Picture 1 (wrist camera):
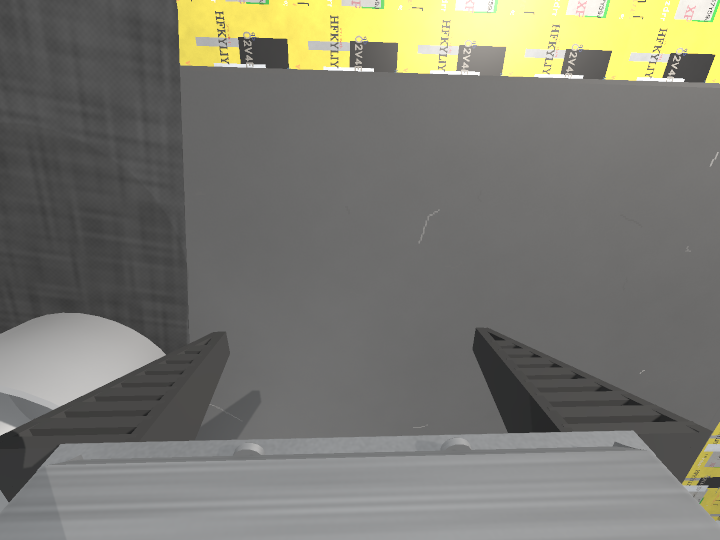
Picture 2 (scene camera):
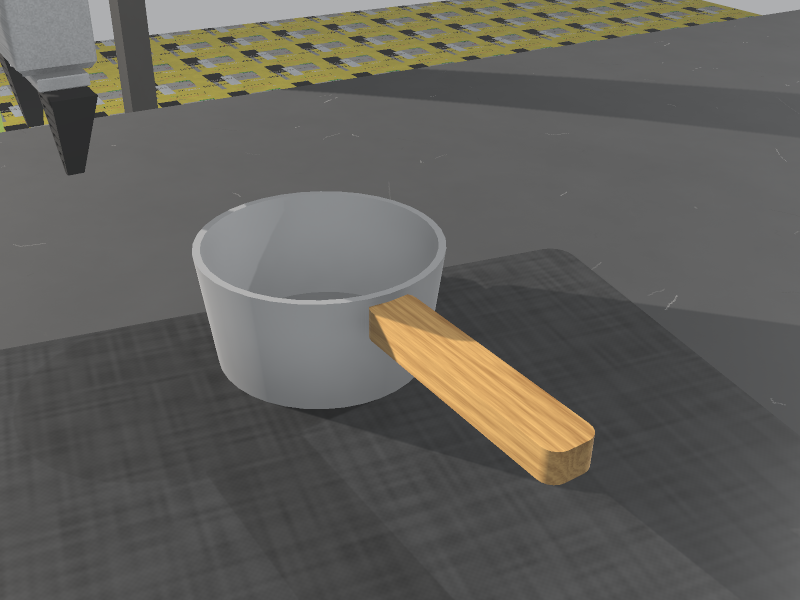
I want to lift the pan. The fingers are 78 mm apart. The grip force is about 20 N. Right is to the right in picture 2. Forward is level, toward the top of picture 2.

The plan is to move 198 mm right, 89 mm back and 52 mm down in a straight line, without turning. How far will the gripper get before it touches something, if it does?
About 73 mm
